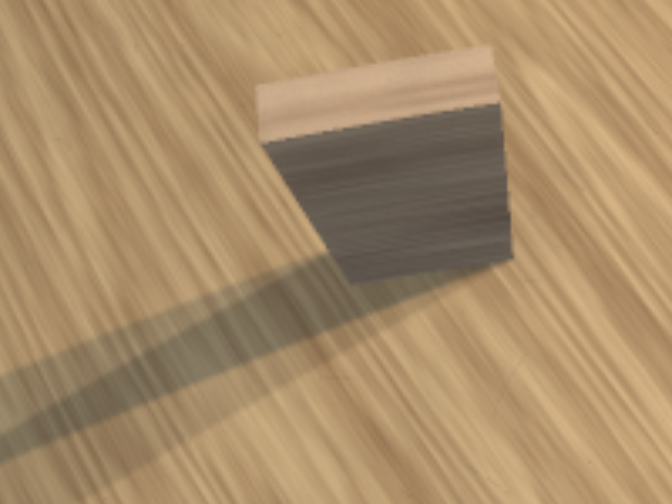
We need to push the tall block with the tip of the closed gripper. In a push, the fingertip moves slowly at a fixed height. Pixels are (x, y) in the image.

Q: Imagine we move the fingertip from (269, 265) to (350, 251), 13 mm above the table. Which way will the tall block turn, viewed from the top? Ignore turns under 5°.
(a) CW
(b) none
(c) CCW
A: b
